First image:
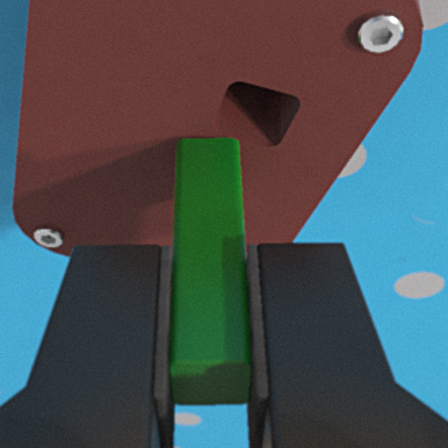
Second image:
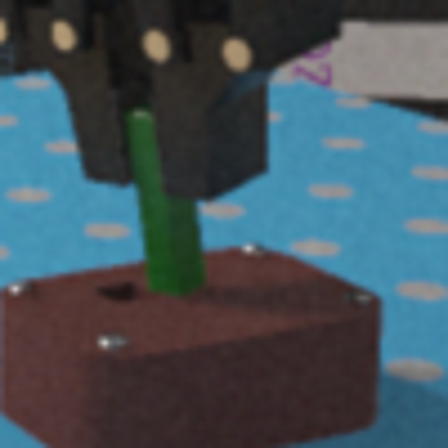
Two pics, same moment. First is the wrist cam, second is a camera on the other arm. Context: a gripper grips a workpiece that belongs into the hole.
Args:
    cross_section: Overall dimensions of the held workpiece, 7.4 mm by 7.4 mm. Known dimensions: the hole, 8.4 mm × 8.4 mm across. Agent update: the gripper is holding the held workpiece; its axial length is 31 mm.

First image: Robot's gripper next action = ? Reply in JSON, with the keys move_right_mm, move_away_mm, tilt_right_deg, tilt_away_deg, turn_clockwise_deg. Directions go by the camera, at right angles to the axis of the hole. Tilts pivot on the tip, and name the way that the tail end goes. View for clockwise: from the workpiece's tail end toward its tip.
{"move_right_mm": 5.2, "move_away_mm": -7.1, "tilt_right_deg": -4, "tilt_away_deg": 8, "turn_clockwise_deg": 17}
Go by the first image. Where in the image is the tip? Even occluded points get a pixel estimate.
[208, 161]
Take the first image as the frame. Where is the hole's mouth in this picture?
[255, 115]
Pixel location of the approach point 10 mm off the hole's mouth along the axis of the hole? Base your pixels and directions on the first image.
[253, 183]
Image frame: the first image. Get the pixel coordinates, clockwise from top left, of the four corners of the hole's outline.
[231, 78], [305, 98], [277, 149], [208, 132]
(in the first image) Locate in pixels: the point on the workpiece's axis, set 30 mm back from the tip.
[210, 375]
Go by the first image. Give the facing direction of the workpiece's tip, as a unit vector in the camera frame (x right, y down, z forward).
[-0.01, -0.74, 0.68]
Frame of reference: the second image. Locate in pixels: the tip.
[178, 286]
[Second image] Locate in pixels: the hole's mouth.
[125, 292]
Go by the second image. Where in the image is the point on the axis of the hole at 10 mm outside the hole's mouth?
[126, 234]
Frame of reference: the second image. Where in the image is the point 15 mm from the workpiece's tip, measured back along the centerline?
[167, 201]
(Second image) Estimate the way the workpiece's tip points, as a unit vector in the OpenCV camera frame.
[0.18, 0.95, 0.26]
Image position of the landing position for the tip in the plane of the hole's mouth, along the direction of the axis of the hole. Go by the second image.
[177, 291]
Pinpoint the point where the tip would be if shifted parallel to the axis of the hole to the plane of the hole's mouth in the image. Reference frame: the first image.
[208, 156]
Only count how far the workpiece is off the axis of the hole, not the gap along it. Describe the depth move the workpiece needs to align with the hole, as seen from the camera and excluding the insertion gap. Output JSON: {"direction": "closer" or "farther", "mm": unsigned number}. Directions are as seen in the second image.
{"direction": "closer", "mm": 2.0}
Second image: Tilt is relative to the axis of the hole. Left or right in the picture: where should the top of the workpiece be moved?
Right
